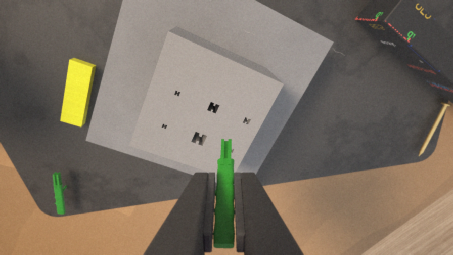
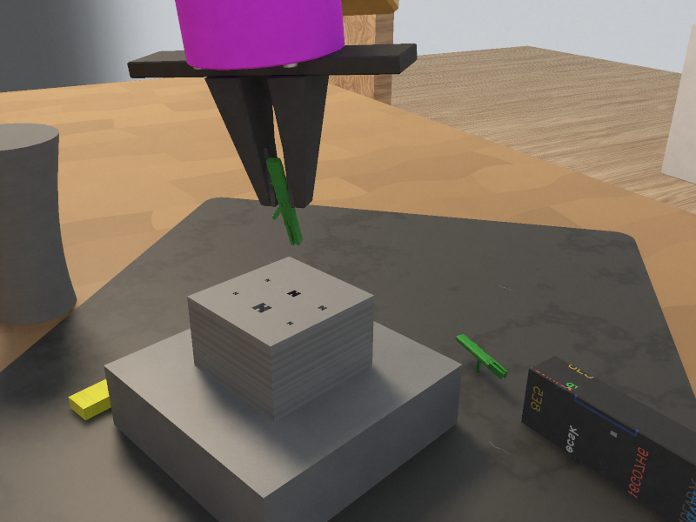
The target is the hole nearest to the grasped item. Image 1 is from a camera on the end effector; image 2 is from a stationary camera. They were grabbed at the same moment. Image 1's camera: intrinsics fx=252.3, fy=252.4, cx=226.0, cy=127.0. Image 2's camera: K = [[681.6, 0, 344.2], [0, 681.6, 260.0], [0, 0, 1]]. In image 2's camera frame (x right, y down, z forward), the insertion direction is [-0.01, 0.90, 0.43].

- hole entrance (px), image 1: (213, 107)
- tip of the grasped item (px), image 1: (226, 142)
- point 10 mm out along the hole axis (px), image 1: (214, 115)
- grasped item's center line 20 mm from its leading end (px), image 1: (225, 185)
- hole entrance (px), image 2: (294, 293)
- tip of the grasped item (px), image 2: (297, 242)
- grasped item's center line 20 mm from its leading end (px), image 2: (285, 202)
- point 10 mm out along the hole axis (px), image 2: (293, 272)
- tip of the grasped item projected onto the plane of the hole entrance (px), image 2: (298, 299)
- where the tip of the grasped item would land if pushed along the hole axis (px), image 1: (222, 116)
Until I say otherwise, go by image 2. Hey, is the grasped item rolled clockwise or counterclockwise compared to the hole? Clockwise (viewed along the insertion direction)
counterclockwise
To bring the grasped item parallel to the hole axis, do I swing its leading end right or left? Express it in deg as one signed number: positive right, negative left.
-11.8
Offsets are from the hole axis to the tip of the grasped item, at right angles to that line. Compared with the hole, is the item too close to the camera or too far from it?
Too close
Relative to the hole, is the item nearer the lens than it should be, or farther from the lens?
Nearer
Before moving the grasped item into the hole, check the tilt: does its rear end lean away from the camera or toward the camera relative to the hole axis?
toward
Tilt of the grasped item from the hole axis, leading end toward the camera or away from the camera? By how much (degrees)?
12.9 degrees away
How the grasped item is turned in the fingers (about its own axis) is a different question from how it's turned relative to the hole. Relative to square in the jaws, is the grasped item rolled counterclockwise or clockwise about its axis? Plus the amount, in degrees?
Hard to tell from this view: probably between 12.0 degrees clockwise and 18.0 degrees counterclockwise. A closer look or another angle would help.
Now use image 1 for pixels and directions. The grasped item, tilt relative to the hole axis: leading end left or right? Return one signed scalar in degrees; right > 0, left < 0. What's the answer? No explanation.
7.1
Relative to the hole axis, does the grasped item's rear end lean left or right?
left
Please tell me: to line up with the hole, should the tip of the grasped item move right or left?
left
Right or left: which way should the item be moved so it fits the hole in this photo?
left
